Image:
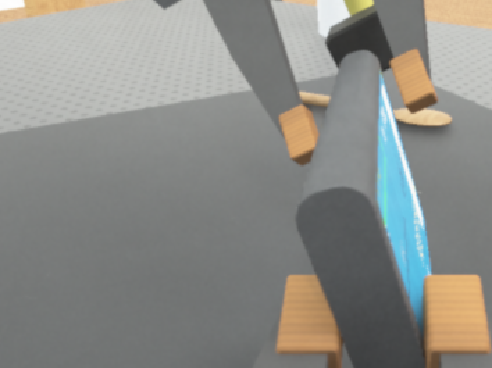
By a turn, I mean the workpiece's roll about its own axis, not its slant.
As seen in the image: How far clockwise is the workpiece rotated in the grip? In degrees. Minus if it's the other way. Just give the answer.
-17
